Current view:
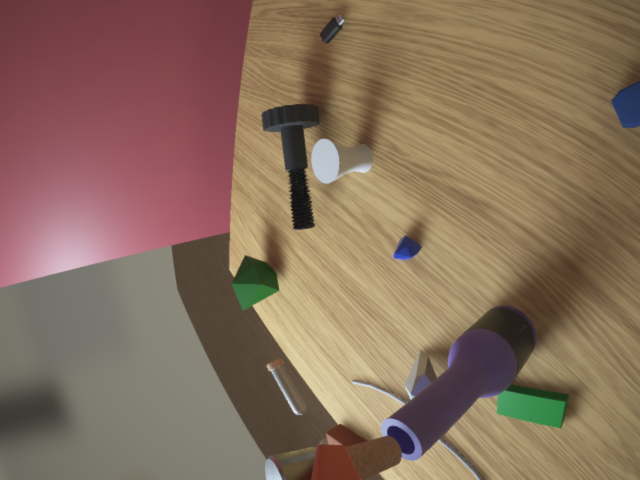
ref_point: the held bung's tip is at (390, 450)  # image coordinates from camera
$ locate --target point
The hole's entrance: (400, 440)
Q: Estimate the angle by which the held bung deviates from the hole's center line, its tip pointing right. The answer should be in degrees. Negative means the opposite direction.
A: 15
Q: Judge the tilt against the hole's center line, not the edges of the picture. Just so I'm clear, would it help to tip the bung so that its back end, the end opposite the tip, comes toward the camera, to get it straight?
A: No
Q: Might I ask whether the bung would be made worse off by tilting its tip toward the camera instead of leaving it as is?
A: No
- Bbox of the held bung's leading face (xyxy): [380, 435, 401, 465]
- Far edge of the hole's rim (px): (393, 446)
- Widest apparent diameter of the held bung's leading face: 31 px
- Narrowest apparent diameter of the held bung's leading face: 19 px
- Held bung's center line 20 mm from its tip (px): (346, 466)
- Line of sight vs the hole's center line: 60 degrees
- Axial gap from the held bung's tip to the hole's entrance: 7 mm
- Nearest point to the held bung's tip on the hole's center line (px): (389, 449)
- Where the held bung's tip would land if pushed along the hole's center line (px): (402, 441)
